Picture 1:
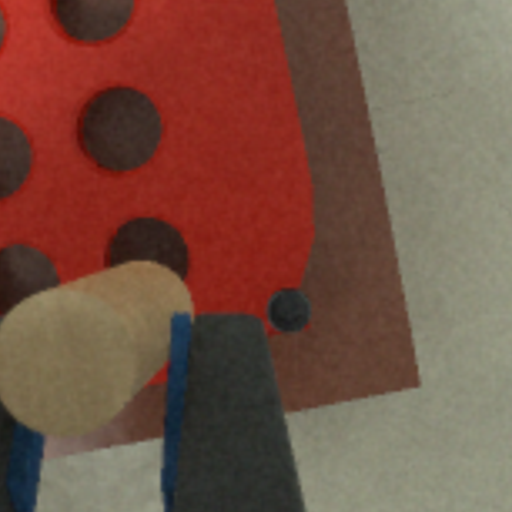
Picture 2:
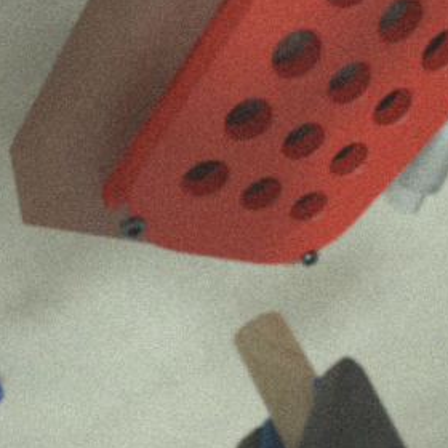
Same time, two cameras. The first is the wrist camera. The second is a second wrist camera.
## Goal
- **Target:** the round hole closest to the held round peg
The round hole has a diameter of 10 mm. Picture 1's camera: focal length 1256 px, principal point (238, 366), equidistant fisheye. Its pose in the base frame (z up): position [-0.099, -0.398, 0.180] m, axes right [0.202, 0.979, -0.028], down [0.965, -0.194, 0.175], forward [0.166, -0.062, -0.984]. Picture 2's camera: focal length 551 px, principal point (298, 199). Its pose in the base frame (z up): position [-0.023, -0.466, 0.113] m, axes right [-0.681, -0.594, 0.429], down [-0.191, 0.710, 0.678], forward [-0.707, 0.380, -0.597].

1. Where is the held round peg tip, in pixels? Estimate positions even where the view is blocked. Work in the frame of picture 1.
(141, 312)
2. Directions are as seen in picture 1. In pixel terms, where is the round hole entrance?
(145, 260)
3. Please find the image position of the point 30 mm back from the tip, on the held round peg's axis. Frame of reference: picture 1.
(74, 356)
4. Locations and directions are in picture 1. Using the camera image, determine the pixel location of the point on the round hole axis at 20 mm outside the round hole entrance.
(125, 279)
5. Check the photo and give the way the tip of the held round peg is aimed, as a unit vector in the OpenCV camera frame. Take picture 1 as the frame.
[0.07, -0.14, 0.99]
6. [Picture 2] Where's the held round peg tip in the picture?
(258, 330)
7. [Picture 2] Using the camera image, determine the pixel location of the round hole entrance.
(207, 181)
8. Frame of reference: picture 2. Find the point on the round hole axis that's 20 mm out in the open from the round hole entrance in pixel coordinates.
(244, 253)
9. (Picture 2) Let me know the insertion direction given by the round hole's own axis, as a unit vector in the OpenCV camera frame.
[-0.43, -0.68, 0.60]
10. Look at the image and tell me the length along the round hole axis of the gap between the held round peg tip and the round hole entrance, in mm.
35 mm
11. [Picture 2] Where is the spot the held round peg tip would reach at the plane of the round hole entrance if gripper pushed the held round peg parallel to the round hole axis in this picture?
(192, 188)
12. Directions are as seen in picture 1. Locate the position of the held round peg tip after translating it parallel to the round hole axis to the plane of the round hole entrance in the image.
(172, 272)
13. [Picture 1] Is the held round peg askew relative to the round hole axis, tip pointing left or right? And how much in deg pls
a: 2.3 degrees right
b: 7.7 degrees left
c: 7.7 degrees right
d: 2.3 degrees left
a
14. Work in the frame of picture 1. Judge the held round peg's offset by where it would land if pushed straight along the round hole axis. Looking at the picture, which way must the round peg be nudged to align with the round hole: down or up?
Up
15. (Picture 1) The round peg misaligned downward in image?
Yes
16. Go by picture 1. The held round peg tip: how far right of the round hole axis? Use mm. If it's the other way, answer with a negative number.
+3
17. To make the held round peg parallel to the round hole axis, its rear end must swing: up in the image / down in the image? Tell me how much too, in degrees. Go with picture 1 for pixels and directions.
Down, 2.3 degrees
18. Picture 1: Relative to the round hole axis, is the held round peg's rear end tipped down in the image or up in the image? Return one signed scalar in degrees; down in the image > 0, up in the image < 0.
-2.3
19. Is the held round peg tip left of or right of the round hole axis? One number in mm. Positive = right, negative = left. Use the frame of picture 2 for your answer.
-3
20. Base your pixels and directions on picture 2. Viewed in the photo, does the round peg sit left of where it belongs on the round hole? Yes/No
Yes
